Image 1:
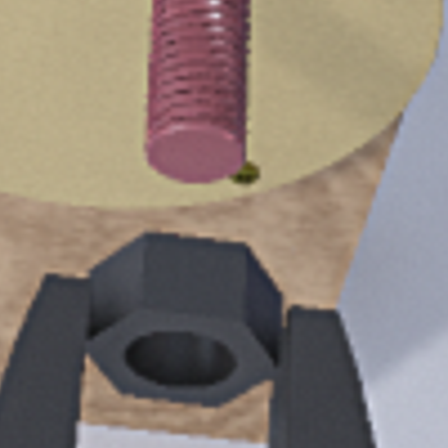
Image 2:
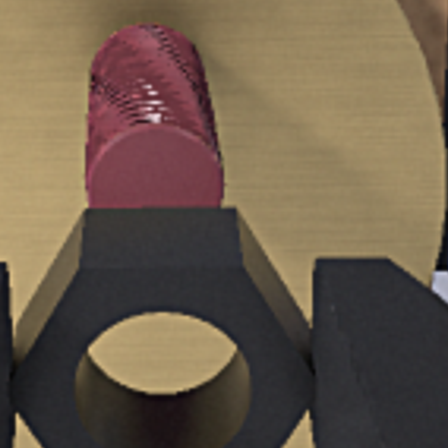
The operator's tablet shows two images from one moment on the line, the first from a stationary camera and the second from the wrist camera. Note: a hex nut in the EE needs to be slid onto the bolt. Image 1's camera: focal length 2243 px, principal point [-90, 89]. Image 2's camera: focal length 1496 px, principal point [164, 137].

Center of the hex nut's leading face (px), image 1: [185, 281]
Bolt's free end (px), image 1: [195, 157]
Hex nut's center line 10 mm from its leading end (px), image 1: [181, 338]
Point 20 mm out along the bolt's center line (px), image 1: [190, 267]
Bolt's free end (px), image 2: [155, 190]
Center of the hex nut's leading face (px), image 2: [161, 322]
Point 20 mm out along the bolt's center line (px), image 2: [161, 270]
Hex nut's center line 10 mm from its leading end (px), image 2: [162, 372]
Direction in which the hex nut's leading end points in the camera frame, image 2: [-0.01, -0.36, 0.93]
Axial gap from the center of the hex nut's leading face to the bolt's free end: 18.2 mm
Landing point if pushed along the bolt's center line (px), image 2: [156, 245]
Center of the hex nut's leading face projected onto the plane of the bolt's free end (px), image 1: [189, 181]
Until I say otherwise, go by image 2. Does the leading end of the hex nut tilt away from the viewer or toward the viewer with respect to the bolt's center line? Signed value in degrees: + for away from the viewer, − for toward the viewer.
0
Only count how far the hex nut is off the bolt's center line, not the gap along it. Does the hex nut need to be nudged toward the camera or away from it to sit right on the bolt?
Toward it
